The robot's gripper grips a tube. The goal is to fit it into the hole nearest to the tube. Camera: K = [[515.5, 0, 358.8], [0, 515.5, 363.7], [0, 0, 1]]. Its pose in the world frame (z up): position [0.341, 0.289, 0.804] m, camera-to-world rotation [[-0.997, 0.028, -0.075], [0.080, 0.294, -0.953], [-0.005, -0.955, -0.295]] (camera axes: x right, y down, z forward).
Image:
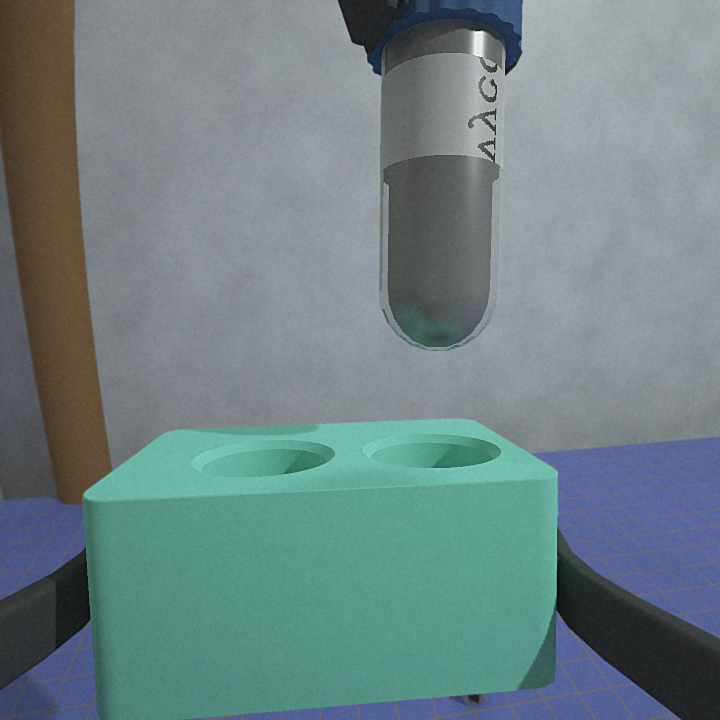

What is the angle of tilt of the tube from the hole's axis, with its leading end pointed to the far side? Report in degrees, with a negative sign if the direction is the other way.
-2
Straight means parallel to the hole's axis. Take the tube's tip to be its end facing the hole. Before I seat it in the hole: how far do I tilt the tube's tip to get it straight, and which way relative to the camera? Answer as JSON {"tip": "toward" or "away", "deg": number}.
{"tip": "away", "deg": 2}
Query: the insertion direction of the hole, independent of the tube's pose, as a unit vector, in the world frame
[0.00, 0.22, -0.98]
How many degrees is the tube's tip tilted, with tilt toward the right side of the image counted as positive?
-2°
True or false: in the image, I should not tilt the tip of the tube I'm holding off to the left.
True
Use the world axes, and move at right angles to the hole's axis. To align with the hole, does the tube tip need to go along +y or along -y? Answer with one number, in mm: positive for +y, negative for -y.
1.7
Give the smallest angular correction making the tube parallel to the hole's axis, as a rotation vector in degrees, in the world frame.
[-1, 2, 0]
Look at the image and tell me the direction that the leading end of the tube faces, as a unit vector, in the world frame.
[0.04, 0.24, -0.97]
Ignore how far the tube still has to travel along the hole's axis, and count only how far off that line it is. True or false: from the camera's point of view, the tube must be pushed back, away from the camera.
False
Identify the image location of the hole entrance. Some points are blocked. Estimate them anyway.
x=430, y=448
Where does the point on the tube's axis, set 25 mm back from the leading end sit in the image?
x=438, y=239
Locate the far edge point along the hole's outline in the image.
x=430, y=435
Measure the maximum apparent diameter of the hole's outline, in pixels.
122
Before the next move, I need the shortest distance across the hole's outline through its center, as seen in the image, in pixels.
30
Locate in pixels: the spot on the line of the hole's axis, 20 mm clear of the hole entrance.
x=429, y=360
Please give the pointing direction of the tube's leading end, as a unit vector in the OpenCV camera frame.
[-0.01, 1.00, 0.05]
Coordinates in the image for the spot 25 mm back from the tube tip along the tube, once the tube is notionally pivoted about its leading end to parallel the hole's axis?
x=435, y=238
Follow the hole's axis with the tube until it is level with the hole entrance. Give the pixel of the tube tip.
x=437, y=446
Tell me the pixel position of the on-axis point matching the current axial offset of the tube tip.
x=429, y=351
